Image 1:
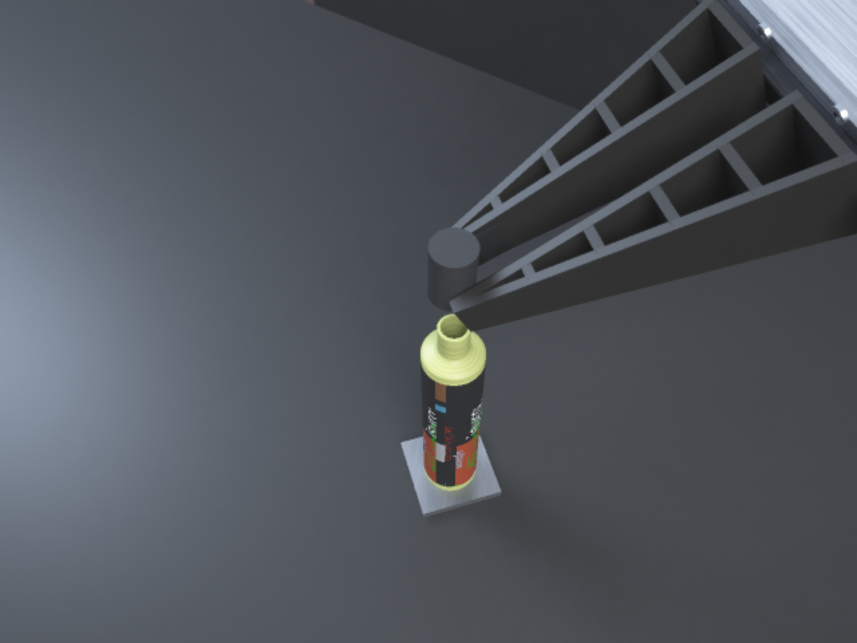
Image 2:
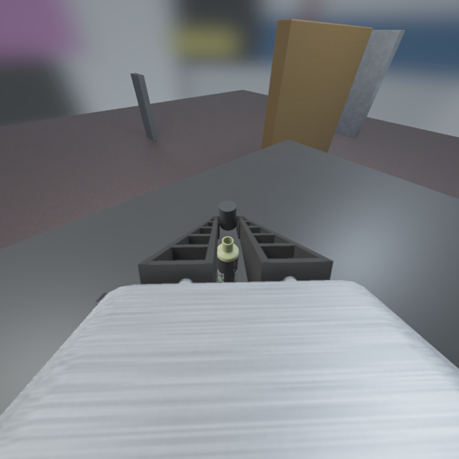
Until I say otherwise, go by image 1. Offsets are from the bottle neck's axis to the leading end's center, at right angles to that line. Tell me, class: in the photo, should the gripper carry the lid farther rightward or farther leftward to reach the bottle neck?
It should carry it farther rightward.
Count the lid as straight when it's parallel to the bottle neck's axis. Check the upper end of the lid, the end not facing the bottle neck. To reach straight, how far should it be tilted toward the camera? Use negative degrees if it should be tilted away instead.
-2°
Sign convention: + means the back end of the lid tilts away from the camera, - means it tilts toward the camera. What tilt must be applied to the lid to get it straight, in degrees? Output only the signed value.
+2
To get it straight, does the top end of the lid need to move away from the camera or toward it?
Away
